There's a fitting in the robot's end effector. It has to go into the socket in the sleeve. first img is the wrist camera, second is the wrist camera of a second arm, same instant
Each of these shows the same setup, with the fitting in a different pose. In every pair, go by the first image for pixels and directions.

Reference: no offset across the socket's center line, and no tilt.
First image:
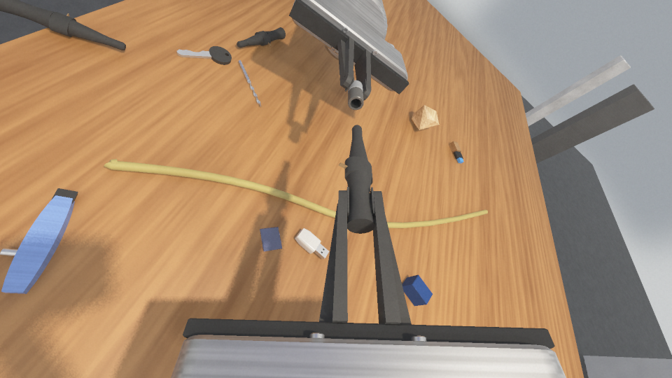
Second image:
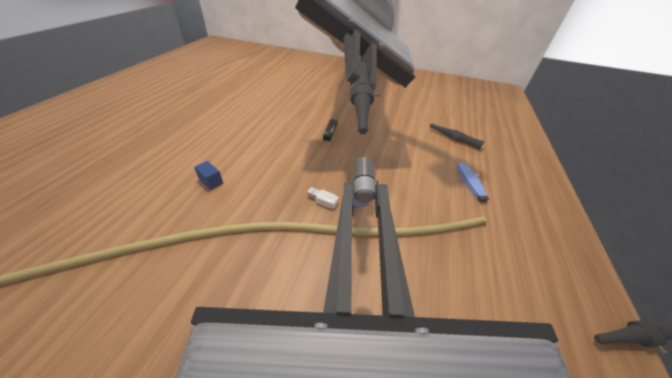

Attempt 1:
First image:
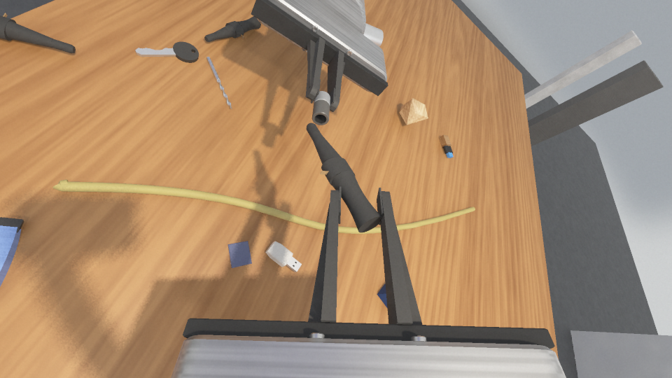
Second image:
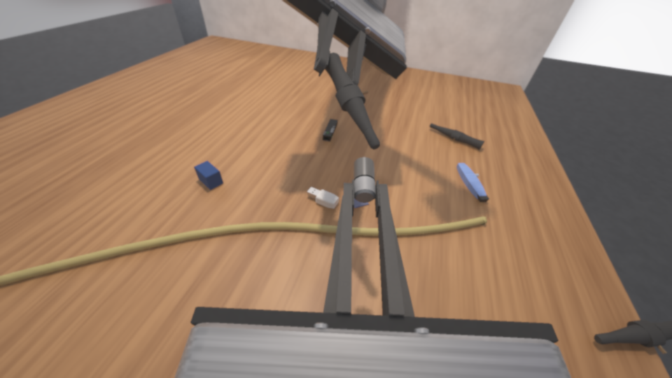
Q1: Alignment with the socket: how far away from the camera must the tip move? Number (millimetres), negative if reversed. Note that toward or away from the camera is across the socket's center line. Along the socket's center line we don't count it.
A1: 4.4
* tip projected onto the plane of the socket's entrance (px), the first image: (311,112)
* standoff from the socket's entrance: 12.8 mm

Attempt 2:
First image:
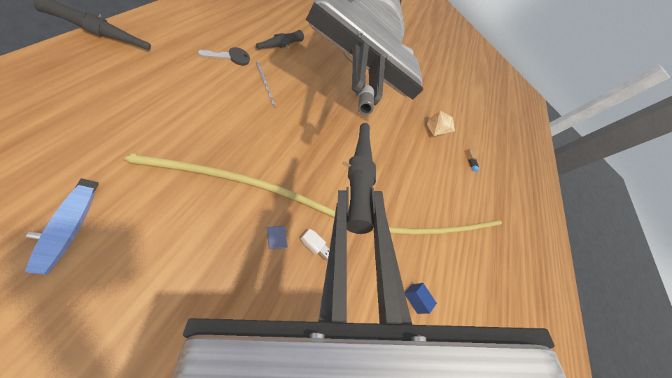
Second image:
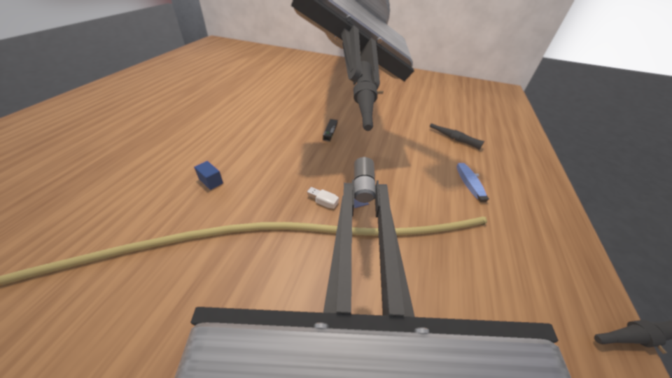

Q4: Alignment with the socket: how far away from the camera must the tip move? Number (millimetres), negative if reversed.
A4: 4.9
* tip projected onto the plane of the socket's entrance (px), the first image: (366,102)
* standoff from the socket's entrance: 27.0 mm

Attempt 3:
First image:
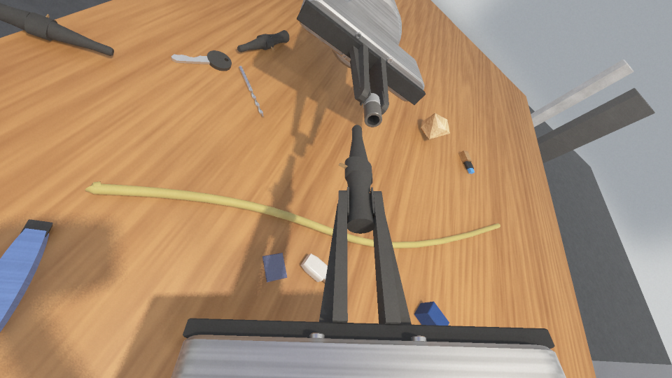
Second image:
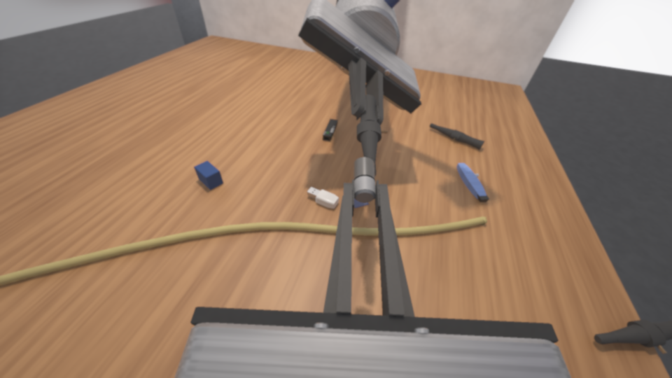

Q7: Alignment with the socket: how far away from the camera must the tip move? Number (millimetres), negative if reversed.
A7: -4.4
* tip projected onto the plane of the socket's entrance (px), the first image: (356,127)
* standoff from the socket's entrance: 0.2 mm

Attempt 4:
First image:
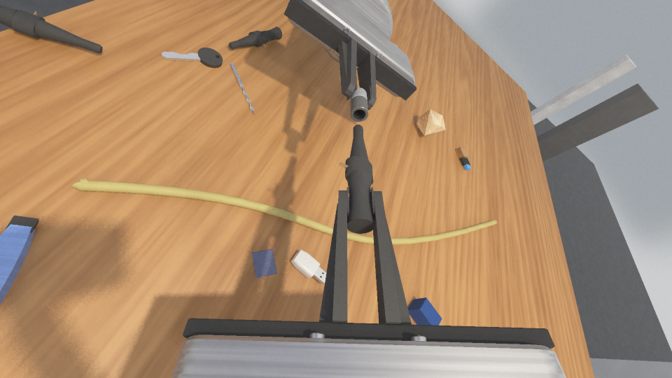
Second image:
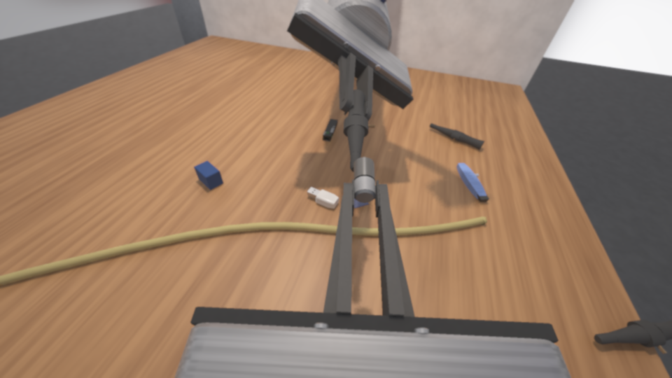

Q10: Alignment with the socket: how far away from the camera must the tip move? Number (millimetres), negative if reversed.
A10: -8.4
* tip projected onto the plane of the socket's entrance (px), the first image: (357,125)
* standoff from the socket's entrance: 1.9 mm

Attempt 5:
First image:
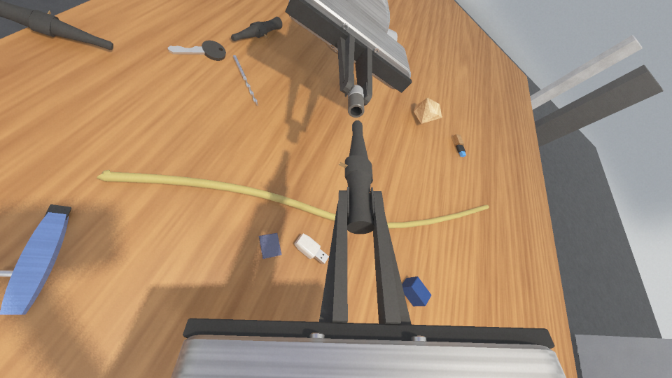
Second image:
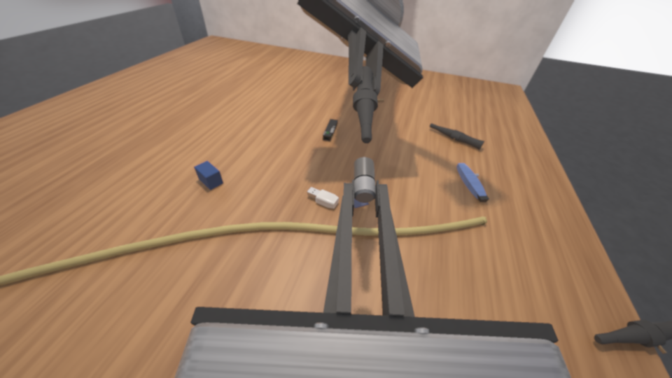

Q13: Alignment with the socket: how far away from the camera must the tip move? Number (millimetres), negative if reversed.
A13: 3.4
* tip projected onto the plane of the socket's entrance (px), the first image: (356,107)
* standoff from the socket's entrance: 16.4 mm
